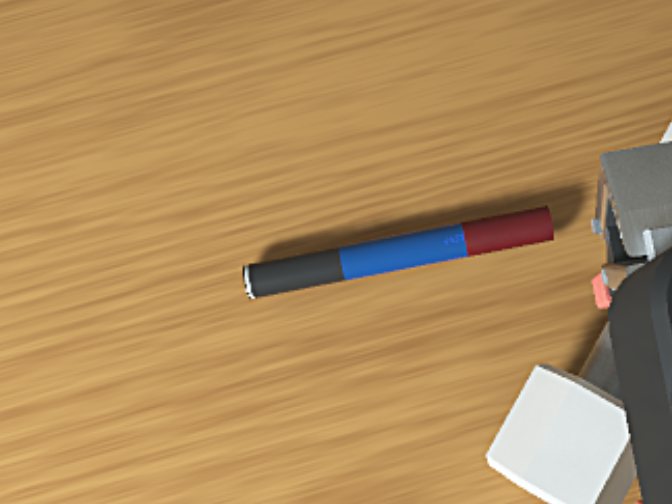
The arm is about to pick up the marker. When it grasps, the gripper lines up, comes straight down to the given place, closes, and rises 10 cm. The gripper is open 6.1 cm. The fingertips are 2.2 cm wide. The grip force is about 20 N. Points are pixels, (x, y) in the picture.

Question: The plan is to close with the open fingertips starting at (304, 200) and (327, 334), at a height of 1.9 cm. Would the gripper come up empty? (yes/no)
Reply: yes
